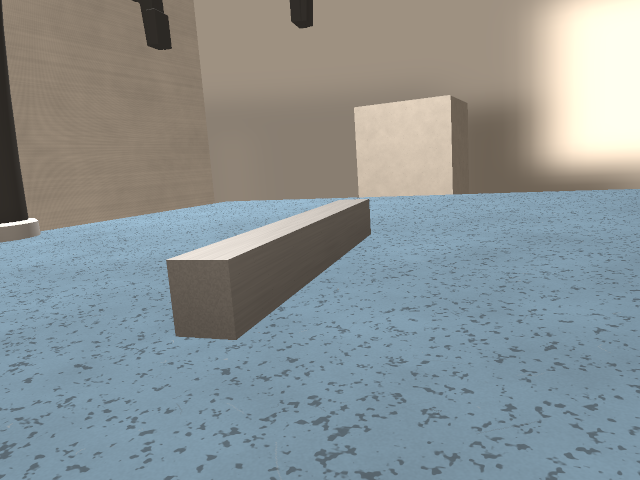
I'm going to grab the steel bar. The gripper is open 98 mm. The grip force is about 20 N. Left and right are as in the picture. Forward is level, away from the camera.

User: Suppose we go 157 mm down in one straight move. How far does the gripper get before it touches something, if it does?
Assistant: About 123 mm
